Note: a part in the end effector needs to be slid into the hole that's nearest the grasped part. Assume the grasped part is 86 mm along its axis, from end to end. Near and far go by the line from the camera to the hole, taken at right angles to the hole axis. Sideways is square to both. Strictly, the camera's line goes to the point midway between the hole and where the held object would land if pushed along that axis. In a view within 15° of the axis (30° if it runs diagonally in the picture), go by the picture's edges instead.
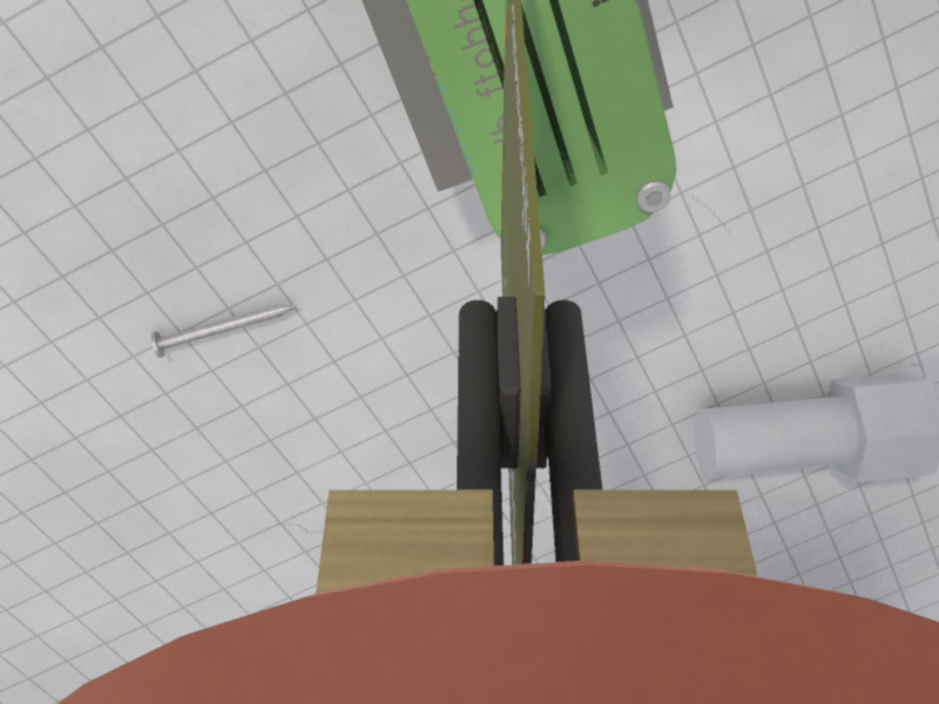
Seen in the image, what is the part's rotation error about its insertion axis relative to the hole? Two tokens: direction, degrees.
clockwise 18

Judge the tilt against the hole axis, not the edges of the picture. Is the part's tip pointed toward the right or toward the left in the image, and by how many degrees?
Toward the right, 8°

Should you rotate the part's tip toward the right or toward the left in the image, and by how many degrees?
Toward the left, 8°

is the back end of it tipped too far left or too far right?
left

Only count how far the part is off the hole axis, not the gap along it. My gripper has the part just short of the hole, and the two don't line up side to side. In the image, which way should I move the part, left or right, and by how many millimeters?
Right, 1 mm

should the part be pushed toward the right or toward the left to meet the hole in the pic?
toward the right

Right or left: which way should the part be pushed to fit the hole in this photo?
It should be pushed to the right.

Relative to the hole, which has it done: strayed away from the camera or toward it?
away

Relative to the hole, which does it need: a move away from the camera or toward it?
toward
